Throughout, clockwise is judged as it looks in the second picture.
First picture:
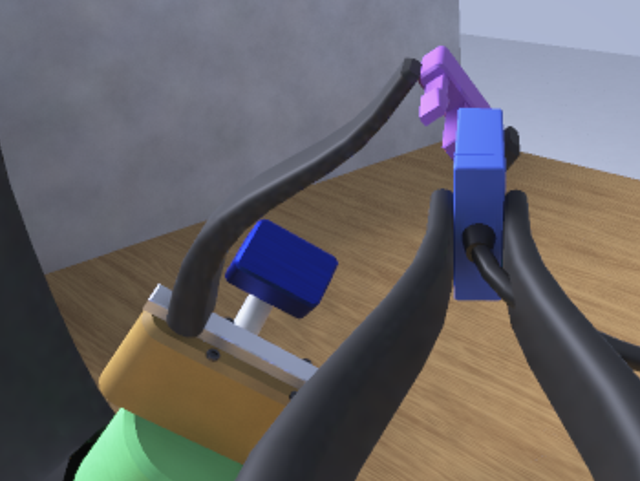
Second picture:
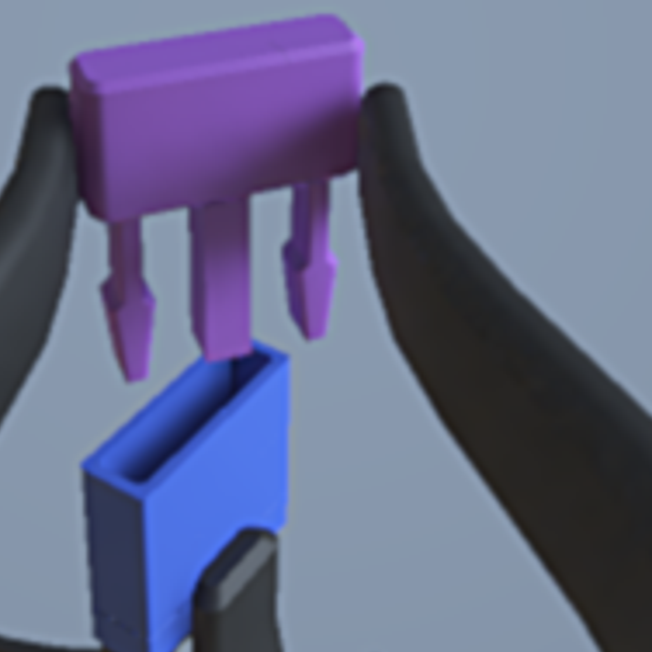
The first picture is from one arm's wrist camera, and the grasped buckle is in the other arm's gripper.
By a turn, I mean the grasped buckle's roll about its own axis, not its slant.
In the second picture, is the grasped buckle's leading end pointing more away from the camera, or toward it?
Away
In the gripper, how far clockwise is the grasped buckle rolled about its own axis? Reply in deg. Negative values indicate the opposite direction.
-19
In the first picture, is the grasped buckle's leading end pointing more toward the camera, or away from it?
Toward
